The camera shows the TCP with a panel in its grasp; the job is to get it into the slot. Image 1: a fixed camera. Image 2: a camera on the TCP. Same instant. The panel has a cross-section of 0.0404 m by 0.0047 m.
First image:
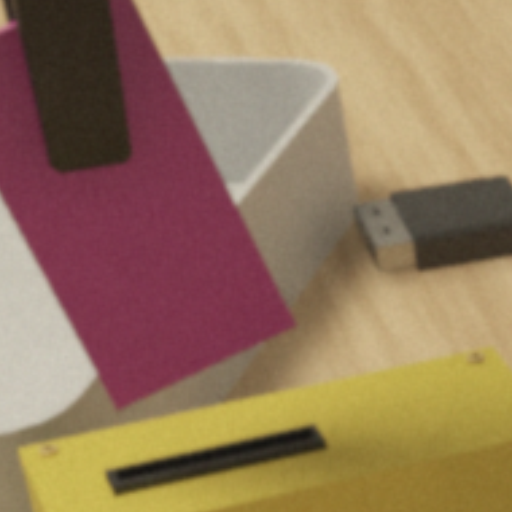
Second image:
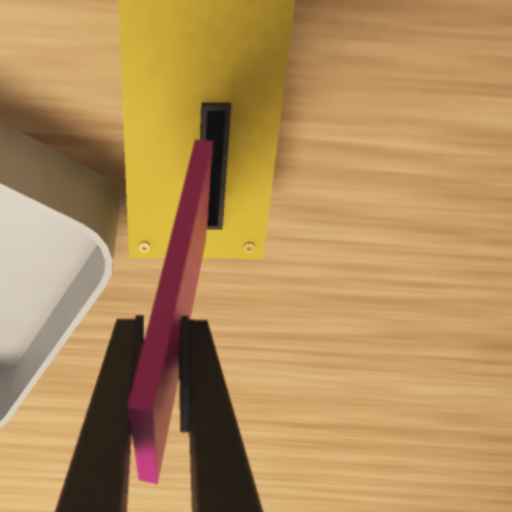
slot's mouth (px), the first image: x=215, y=453
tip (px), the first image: x=206, y=366
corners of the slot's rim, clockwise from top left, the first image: x=113, y=470, x=309, y=427, x=316, y=437, x=118, y=481
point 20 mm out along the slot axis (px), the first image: x=197, y=366
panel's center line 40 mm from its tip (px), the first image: x=112, y=187
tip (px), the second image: x=201, y=194
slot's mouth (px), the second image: x=212, y=172
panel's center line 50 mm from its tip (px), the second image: x=168, y=343
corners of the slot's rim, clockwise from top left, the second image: x=207, y=110, x=225, y=110, x=218, y=226, x=201, y=226
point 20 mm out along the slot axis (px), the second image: x=217, y=205
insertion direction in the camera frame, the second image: [0.03, -0.58, 0.82]
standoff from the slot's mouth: 18 mm
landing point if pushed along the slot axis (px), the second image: x=198, y=165
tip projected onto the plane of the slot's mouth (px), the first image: x=221, y=442
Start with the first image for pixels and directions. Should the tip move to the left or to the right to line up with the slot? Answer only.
left
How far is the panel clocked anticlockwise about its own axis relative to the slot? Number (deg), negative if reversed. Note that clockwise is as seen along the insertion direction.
-1
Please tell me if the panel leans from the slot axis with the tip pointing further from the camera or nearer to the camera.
nearer
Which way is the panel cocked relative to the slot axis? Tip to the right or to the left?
right
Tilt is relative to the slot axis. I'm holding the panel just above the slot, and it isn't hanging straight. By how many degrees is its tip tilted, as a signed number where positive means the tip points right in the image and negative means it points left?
16°
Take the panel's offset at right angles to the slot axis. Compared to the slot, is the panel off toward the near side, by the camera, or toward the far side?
Toward the far side, 5 mm.
